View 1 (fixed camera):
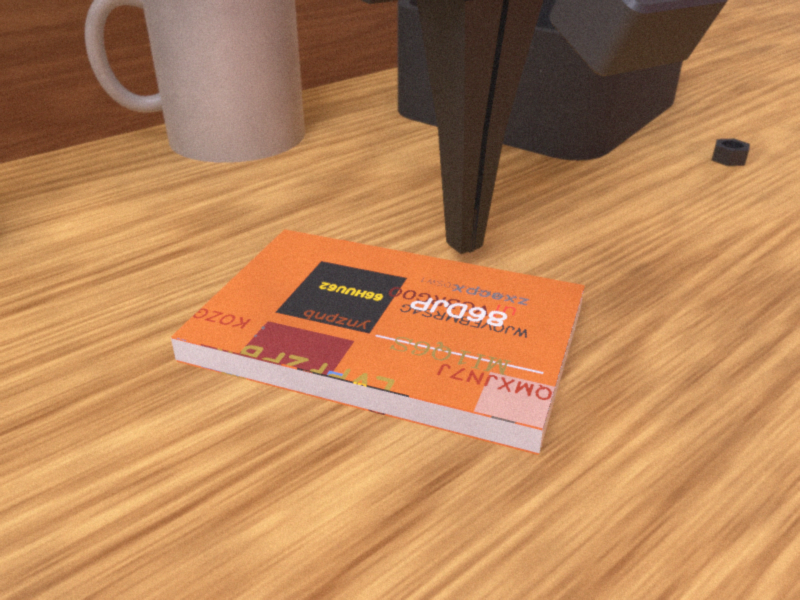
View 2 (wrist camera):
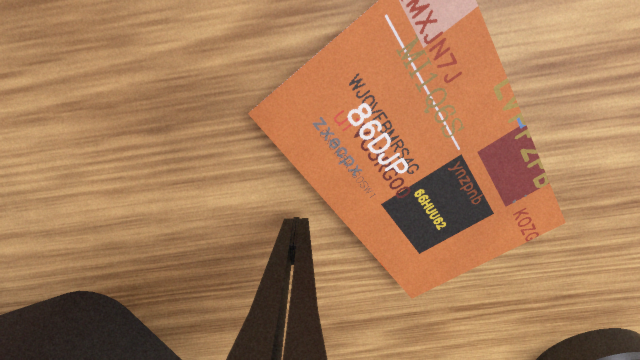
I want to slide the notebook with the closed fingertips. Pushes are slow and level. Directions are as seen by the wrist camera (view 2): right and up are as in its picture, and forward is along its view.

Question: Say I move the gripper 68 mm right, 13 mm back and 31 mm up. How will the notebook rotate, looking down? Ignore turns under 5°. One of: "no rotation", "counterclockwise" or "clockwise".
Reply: no rotation
